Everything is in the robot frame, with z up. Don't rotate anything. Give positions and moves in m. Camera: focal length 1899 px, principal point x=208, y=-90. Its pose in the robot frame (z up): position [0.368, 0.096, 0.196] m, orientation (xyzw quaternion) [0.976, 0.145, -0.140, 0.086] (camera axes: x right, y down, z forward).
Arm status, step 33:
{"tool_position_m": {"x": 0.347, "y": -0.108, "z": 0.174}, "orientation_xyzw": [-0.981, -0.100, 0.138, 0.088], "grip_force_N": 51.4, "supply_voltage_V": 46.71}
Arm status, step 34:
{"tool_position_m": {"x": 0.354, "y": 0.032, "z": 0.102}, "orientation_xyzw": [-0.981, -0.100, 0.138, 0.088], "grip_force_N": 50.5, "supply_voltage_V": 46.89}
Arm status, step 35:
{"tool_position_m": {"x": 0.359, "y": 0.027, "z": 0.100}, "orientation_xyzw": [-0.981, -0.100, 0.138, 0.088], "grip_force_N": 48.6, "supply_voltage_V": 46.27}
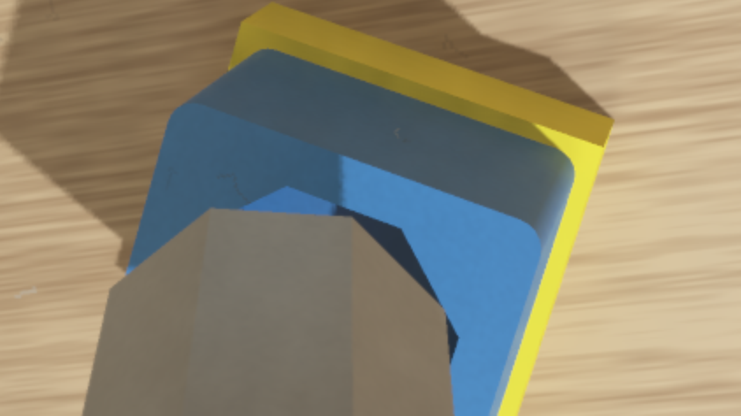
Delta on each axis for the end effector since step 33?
{"x": 0.012, "y": 0.135, "z": -0.074}
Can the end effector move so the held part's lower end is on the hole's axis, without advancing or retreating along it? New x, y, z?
{"x": 0.358, "y": 0.020, "z": 0.100}
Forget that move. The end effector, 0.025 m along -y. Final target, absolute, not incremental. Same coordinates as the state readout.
{"x": 0.359, "y": 0.002, "z": 0.100}
